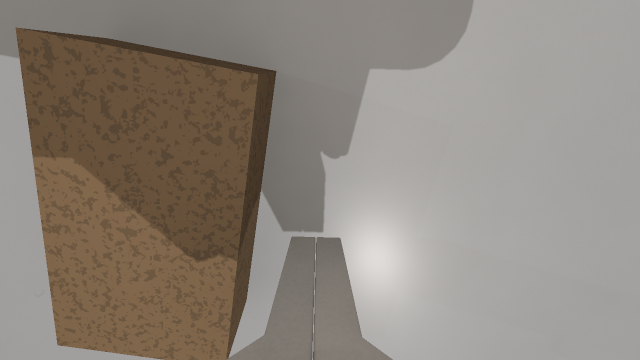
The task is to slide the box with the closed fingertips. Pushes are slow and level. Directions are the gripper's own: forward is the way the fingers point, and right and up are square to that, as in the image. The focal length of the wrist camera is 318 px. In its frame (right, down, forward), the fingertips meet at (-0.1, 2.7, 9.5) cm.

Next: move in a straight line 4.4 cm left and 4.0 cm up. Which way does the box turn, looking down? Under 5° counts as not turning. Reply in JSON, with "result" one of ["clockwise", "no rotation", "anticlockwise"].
{"result": "anticlockwise"}
